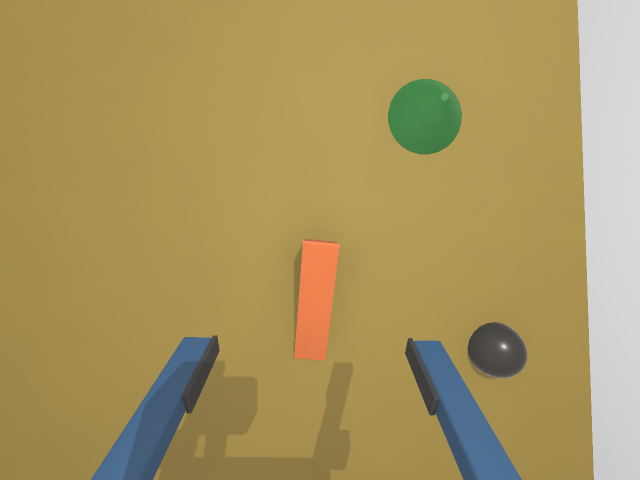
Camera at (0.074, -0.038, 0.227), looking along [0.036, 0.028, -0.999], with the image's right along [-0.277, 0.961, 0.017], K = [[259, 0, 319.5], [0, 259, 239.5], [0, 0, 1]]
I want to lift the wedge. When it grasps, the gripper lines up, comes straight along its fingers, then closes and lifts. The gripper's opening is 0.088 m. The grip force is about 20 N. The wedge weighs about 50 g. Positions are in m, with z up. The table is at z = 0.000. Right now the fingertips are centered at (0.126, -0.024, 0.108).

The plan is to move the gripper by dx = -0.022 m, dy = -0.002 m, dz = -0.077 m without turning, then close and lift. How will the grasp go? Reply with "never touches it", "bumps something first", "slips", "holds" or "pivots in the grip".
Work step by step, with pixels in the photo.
Open fingertips: (261, 270) and (376, 272)
Their height above the table: 0.031 m
Way in: clear.
Between the pads: nothing. They close 0.002 m short of it.
Answer: never touches it

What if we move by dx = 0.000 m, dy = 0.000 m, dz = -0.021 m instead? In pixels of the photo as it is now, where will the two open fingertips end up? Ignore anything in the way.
(233, 325) and (392, 328)

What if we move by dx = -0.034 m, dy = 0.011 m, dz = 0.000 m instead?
(261, 280) and (449, 284)

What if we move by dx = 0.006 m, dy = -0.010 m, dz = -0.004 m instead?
(199, 345) and (381, 347)

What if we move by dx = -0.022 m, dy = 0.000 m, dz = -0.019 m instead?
(242, 289) and (405, 291)
